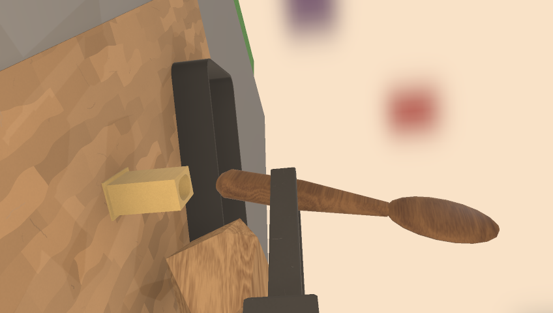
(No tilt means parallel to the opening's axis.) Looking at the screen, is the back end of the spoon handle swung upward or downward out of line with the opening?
downward
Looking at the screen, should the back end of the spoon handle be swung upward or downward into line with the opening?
upward
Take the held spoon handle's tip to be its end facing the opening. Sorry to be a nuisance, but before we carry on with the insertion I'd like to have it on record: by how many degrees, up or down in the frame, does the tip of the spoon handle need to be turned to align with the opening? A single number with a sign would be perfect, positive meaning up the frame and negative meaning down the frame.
-13°
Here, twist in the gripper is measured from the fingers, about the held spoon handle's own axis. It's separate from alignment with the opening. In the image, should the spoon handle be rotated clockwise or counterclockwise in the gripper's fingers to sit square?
counterclockwise
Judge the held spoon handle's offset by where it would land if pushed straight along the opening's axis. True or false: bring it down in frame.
True
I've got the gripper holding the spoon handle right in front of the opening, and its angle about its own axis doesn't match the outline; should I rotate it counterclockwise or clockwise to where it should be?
Rotate it 11° clockwise.
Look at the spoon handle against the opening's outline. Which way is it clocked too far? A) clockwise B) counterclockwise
B
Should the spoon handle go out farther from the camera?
Yes
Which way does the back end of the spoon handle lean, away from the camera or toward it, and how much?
Toward the camera, 7 degrees.
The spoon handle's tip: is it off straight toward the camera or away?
Away, by 7°.
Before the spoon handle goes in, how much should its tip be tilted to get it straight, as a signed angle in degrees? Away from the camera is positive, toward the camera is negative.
-7°
